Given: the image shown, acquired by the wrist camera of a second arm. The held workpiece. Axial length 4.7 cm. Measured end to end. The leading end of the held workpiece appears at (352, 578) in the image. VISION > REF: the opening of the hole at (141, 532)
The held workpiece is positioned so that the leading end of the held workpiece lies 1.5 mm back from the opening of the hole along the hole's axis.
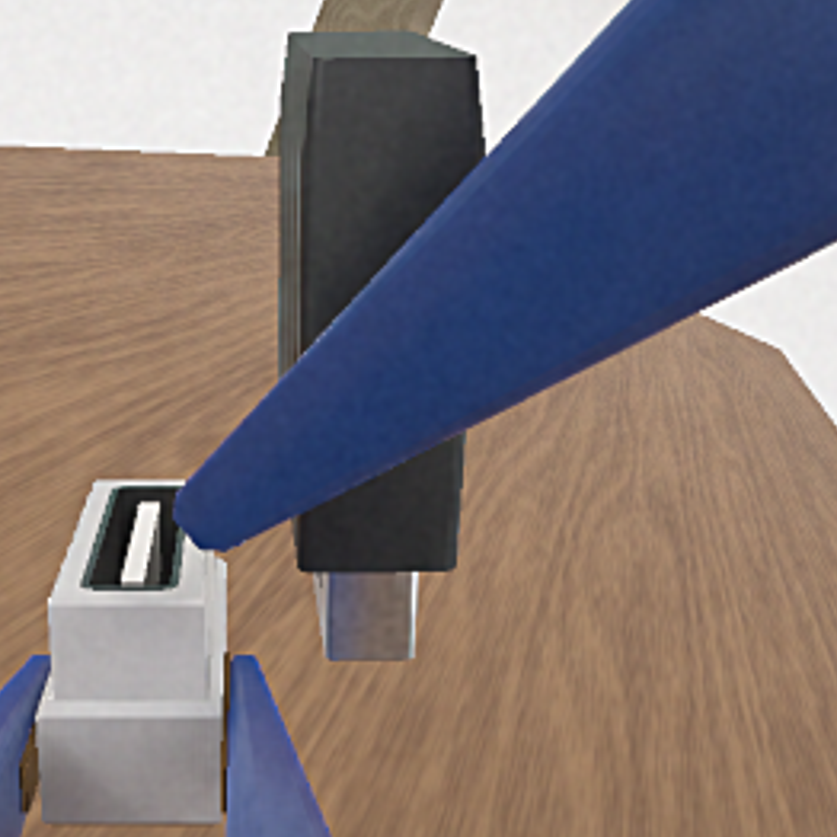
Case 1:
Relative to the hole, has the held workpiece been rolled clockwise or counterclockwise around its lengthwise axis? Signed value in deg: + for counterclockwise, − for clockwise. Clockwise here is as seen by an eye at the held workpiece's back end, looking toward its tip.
1

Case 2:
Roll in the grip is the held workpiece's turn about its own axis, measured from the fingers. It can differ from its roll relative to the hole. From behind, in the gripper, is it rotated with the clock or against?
against

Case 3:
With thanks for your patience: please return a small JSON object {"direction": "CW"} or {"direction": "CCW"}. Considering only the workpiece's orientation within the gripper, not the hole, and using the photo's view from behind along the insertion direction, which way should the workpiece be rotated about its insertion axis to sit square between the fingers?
{"direction": "CW"}

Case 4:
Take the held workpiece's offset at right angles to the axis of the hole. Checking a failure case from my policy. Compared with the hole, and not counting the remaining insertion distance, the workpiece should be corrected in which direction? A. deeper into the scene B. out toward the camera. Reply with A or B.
A

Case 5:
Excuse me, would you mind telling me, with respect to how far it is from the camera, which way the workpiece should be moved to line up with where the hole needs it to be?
Farther from the camera

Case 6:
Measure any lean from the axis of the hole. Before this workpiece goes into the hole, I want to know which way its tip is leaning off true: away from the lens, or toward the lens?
Away from the lens

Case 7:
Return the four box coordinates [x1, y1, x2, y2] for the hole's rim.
[87, 488, 184, 587]

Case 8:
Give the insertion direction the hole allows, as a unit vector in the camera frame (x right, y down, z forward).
[0.00, 0.94, 0.35]

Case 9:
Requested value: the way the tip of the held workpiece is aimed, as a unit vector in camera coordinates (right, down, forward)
[0.01, 0.90, 0.43]

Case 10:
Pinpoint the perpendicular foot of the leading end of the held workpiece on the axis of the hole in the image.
(141, 519)

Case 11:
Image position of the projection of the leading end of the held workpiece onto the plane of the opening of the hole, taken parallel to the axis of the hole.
(351, 593)

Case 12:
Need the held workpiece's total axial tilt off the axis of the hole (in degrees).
5°
